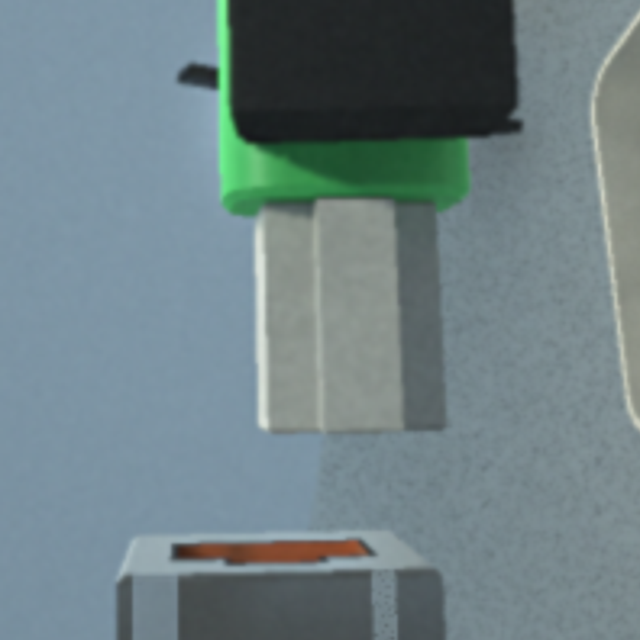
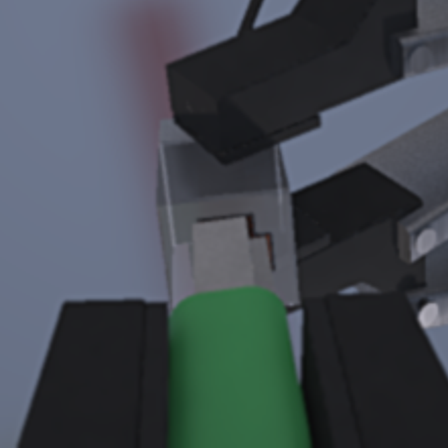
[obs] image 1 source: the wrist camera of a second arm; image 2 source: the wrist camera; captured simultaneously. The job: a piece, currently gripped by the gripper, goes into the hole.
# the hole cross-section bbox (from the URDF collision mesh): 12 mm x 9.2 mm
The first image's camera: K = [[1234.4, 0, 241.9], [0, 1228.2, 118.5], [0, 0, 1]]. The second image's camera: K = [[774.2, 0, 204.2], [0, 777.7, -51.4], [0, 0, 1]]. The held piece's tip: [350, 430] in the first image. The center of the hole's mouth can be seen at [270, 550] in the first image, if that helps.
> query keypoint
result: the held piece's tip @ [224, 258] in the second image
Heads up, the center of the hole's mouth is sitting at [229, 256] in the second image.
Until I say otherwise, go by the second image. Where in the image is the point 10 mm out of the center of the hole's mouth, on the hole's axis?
[234, 308]
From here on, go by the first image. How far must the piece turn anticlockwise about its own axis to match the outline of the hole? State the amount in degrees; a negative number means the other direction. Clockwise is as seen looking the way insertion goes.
-2
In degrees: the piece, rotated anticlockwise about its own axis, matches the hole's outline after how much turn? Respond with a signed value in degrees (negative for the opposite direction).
-2
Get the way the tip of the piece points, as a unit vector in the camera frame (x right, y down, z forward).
[0.02, 0.98, -0.20]
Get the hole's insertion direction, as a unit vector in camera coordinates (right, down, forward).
[0.02, 0.98, -0.20]
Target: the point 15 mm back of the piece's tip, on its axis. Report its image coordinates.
[342, 207]
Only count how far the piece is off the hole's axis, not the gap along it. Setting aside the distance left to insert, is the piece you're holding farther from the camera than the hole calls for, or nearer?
Farther
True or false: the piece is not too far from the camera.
False
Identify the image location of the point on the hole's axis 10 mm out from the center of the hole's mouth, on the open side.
[267, 392]
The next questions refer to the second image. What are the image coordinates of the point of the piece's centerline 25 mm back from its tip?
[239, 429]
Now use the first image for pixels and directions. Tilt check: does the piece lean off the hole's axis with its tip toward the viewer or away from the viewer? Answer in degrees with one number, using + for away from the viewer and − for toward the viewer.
0
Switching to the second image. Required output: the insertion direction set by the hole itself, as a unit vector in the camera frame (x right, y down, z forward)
[-0.03, -0.27, 0.96]
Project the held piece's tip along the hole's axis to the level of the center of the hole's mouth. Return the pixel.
[221, 222]
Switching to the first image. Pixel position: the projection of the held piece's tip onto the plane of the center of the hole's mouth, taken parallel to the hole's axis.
[353, 547]
